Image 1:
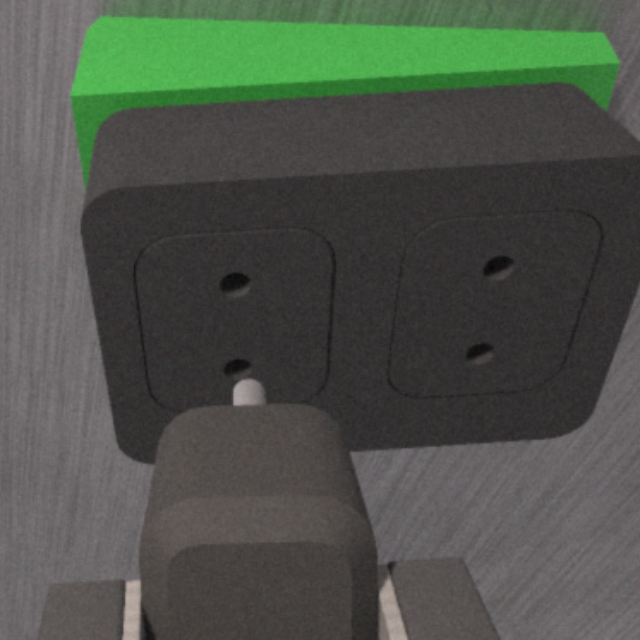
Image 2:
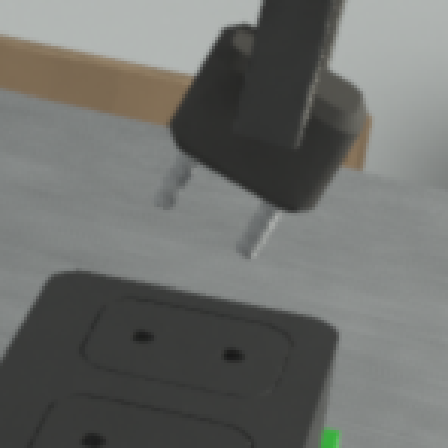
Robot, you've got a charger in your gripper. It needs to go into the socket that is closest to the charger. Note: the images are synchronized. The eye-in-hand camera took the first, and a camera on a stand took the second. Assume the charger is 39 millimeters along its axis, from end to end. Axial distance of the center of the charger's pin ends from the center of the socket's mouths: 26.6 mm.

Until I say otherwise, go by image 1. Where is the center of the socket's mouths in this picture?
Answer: (236, 329)
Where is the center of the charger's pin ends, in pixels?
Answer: (251, 454)
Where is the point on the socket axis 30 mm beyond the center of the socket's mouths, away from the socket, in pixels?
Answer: (253, 474)
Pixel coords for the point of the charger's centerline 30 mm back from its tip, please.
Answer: (258, 605)
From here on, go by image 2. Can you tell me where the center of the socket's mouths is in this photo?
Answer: (187, 346)
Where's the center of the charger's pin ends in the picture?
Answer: (202, 228)
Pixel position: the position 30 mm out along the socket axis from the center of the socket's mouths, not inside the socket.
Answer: (204, 213)
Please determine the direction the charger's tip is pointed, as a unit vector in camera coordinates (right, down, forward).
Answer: [-0.45, 0.76, 0.47]
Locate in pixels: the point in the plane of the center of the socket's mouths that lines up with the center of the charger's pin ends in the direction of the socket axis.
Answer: (187, 346)
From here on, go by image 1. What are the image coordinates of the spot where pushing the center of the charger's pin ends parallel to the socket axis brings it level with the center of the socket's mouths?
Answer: (236, 328)
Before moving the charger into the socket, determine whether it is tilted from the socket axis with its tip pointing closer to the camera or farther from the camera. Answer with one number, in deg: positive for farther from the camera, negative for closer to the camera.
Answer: 21
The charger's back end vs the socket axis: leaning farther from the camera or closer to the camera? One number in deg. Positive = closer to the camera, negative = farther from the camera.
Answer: 21
